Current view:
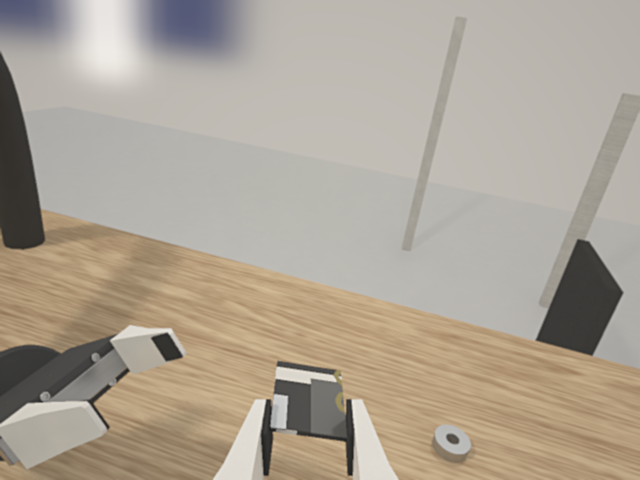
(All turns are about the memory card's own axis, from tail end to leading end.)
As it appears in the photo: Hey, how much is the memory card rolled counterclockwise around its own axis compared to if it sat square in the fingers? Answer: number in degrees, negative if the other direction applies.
-12
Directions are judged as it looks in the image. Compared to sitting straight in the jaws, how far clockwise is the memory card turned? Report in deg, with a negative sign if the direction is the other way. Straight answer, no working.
12
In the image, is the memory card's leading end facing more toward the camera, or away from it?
Away
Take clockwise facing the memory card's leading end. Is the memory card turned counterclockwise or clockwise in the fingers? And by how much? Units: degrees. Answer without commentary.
Counterclockwise, 12 deg
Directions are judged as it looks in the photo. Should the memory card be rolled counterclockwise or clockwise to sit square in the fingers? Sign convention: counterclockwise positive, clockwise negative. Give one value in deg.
12
